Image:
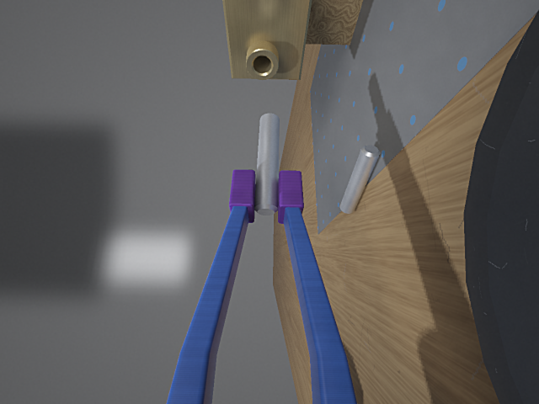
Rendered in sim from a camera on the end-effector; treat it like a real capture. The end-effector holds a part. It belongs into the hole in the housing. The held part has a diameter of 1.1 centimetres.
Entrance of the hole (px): [262, 65]
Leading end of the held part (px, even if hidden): [269, 118]
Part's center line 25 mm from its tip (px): [268, 154]
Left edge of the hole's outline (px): [252, 65]
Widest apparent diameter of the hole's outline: 19 px
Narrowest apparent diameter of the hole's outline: 18 px
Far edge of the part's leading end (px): [269, 123]
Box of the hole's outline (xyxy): [252, 56, 271, 74]
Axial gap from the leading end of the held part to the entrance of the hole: 0.0432 m
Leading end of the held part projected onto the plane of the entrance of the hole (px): [270, 71]
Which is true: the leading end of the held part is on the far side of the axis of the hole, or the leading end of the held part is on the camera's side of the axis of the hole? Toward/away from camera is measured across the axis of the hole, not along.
Far side
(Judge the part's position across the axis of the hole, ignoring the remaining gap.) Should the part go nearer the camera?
Yes
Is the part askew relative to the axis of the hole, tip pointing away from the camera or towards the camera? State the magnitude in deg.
3° towards
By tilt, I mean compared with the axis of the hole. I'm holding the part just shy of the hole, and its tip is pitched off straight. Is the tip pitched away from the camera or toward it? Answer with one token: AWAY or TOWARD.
TOWARD
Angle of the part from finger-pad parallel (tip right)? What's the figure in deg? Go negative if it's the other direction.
1
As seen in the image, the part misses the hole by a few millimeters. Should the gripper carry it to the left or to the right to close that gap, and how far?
To the left, 5.3 mm
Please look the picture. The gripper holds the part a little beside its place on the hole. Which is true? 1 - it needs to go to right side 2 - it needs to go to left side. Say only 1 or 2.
2
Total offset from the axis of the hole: 0.0063 m
